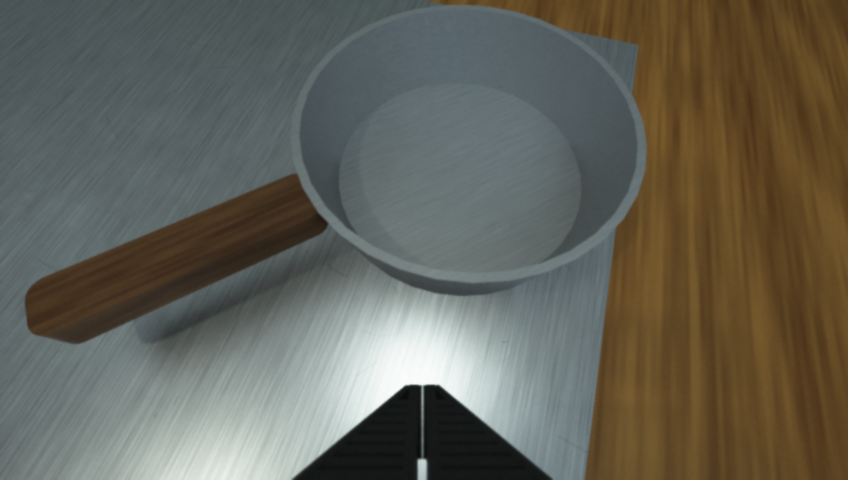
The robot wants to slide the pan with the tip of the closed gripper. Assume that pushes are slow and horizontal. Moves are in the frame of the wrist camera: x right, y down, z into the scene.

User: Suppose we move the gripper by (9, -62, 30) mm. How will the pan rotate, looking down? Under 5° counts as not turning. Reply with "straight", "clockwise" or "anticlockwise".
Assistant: straight
